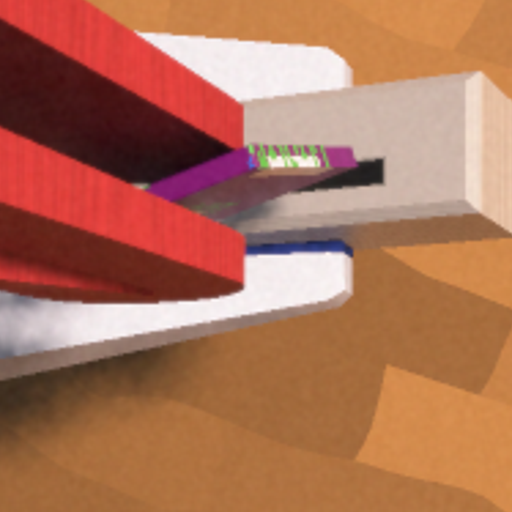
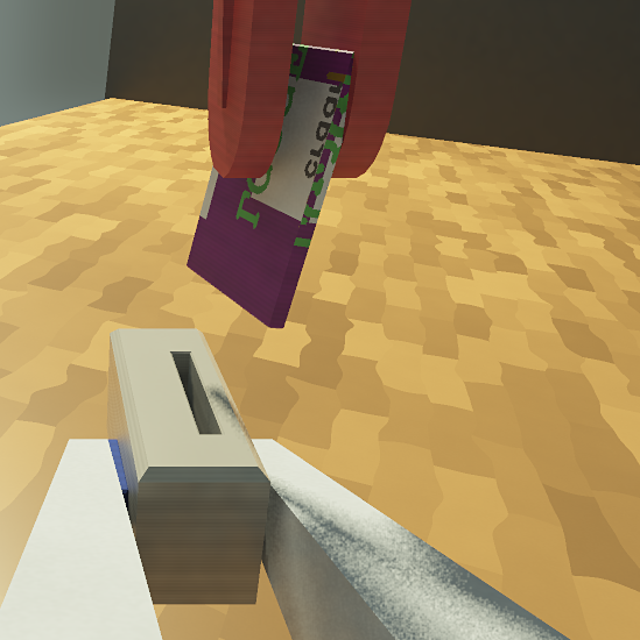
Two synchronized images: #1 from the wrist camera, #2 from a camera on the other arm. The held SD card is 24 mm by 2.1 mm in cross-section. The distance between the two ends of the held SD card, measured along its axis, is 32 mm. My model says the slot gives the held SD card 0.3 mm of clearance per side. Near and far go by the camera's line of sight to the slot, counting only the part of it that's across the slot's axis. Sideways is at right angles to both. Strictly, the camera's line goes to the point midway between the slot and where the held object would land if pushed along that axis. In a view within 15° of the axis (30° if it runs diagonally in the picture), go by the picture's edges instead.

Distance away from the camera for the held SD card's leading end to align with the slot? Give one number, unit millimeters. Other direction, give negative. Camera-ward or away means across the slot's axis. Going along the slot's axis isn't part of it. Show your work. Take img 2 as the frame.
Img 2: leading end at x=230, y=295, slot at x=194, y=388
Img 1: leading end at x=250, y=197, slot at x=276, y=181
Let g be the gap along the axis, d the offset away from img 2's camera, and s the offset to the right in img 2
s ≈ 3.6 mm
In img 2 it looks 12.8 mm out along the axis: 0.9 g + 0.44 d - 0.01 s = 12.8
In img 1 it looks 1.8 mm out along the axis: 0.41 g - 0.87 d - 0.27 s = 1.8
Solving: g = 12.9 mm, d = 2.9 mm
So: -2.9
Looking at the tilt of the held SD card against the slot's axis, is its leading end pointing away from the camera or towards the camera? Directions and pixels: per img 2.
towards
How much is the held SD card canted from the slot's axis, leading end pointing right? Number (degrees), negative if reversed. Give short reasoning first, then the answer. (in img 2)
Leading end at x=230, y=295
30 mm back along its center line: x=296, y=62
If it were straight, that would be at x=251, y=58
The difference has a component of 46.3 px right
At about 8.62 px/mm, that's 46.3 / 8.62 = 5.4 mm
Its tail end leans asin(5.4 / 30) = 10° that way, so its leading end points left
So: -10
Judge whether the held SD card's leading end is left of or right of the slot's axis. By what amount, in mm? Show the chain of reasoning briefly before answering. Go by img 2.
Leading end at x=230, y=295, slot at x=194, y=388
Gap along the axis ≈ 12.9 mm
Pushed straight in, it lands at x=222, y=382
Its miss has a component of 26.8 px right
Scale that way ≈ 7.42 px/mm
Offset = 26.8 / 7.42 = 3.6 mm
So: right, 3.6 mm
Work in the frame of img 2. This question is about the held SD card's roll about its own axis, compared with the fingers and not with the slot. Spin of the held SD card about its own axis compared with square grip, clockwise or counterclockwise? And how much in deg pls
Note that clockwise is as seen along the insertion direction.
counterclockwise, 15°
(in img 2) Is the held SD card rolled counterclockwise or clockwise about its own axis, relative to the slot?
counterclockwise
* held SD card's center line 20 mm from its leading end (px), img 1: x=181, y=201
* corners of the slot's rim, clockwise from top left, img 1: x=177, y=179, x=382, y=158, x=382, y=183, x=177, y=203
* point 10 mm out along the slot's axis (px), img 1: x=243, y=164
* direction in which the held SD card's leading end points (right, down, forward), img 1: [0.38, -0.24, 0.90]
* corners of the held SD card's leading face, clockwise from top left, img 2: x=186, y=266, x=198, y=268, x=283, y=329, x=268, y=328
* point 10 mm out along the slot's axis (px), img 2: x=199, y=320
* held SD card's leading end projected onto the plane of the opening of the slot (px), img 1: x=293, y=217
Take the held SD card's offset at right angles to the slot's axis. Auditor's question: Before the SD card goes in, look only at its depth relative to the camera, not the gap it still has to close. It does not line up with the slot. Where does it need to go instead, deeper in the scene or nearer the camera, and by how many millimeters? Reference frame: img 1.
Deeper in the scene, 3.7 mm
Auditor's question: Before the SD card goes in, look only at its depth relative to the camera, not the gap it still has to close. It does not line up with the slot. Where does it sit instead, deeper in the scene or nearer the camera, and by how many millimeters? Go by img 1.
Nearer the camera, 3.7 mm
